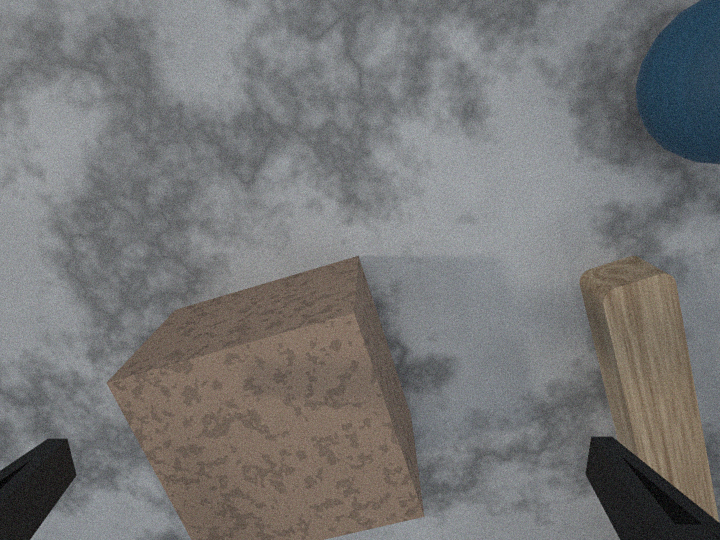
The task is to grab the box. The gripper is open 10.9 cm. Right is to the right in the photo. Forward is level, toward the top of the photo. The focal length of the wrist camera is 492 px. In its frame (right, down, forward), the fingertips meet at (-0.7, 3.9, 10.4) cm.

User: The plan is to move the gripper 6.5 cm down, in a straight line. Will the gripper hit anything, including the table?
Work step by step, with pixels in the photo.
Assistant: Path of the gripper's tip: (326, 456) to (342, 325)
Height above the table: 8.5 cm to 2.1 cm
After 3.4 cm, a finger hits the box at (134, 389).
Answer: Yes.

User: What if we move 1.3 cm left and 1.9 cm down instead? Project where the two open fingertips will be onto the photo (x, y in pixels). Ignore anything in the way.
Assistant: (62, 405) and (501, 402)

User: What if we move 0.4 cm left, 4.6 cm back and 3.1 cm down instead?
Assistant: (145, 512) and (508, 511)
